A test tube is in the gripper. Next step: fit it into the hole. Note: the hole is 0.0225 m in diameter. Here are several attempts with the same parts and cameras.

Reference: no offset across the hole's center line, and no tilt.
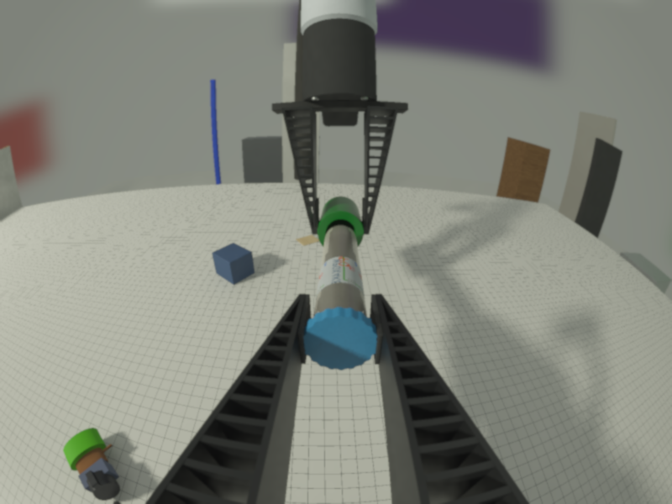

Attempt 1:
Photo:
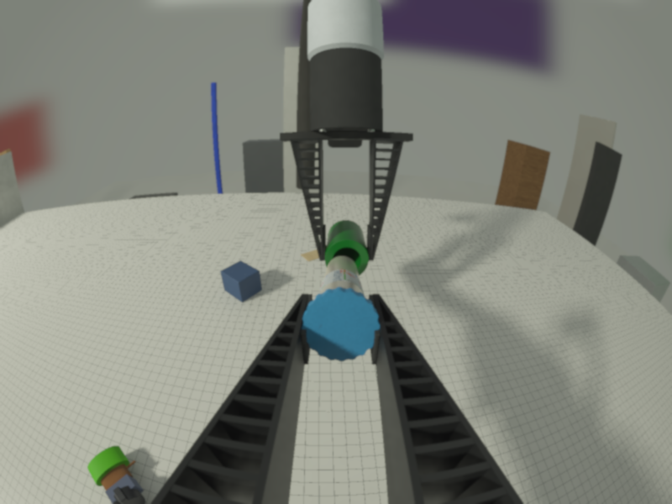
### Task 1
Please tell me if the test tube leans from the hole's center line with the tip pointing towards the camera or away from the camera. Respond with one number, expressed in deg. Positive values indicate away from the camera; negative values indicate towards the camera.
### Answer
16.4
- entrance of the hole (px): (346, 260)

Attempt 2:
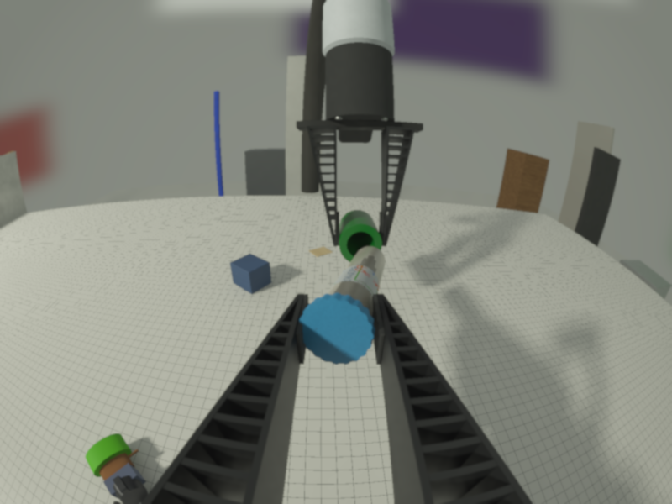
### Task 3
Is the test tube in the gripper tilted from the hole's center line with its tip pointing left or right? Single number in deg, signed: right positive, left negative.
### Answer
10.2
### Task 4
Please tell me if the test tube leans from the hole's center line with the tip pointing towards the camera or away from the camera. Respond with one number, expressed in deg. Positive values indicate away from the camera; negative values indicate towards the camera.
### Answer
11.3
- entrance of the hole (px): (360, 245)
